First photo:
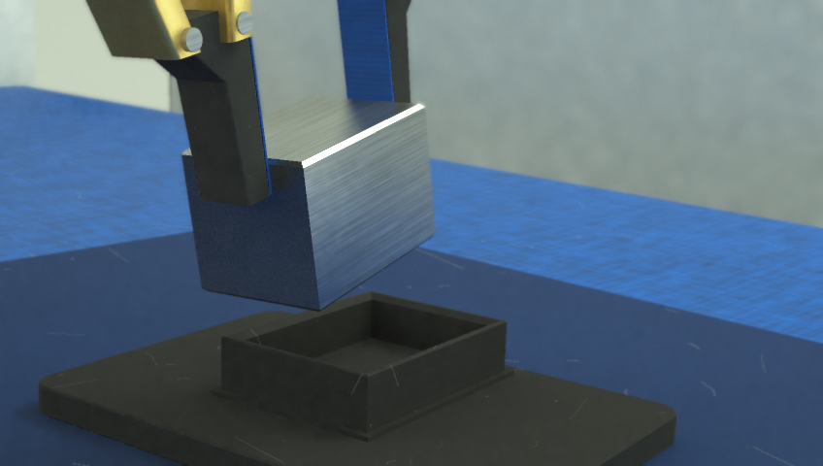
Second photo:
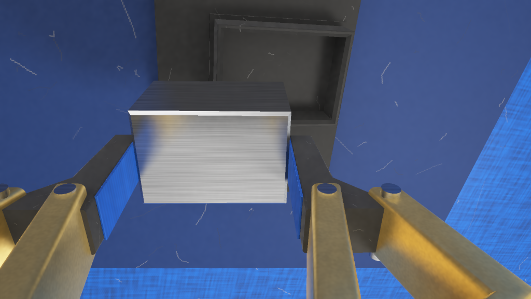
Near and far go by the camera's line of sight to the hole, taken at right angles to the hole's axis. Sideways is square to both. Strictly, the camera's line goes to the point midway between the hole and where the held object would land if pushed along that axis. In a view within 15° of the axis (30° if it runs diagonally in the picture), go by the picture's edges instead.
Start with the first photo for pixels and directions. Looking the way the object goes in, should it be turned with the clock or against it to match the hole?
With it
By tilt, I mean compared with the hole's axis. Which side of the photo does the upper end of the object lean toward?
The left.
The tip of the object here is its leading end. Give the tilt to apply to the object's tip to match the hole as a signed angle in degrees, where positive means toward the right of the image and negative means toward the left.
-7°
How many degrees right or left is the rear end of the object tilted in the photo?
7° left.
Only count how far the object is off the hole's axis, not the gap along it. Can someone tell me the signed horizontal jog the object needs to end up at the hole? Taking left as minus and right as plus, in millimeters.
+11.7 mm
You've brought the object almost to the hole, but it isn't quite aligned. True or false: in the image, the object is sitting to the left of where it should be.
True
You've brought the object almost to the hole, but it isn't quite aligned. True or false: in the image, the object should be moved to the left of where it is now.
False
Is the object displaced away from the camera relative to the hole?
No
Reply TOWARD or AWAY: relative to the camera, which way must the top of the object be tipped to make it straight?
AWAY
